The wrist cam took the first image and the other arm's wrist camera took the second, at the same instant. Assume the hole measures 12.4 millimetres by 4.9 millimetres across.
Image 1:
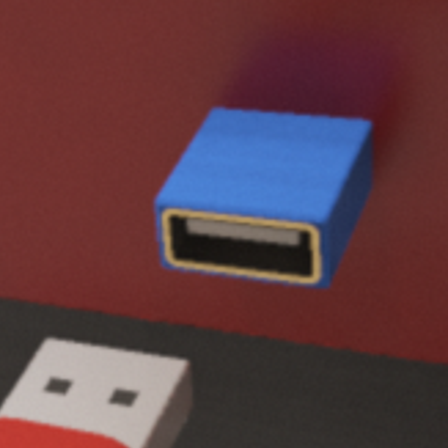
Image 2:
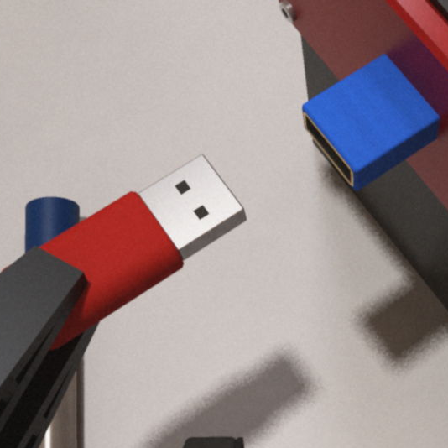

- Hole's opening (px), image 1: (239, 245)
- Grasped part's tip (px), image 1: (119, 370)
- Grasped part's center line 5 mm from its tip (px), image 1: (96, 409)
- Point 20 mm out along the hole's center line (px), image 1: (163, 390)
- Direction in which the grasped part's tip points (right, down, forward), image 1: [0.45, -0.53, 0.72]
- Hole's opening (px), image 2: (328, 149)
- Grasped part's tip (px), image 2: (225, 186)
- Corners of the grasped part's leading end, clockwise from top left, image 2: (202, 152), (244, 208), (247, 220), (206, 165)
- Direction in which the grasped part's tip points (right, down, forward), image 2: [0.80, -0.55, 0.25]
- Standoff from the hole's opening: 17 mm
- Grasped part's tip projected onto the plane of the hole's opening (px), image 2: (311, 132)
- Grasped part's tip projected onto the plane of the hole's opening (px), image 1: (185, 255)

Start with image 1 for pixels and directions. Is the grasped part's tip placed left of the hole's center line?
Yes

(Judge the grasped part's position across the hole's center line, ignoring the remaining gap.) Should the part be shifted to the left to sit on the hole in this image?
No

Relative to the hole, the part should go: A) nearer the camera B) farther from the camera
A
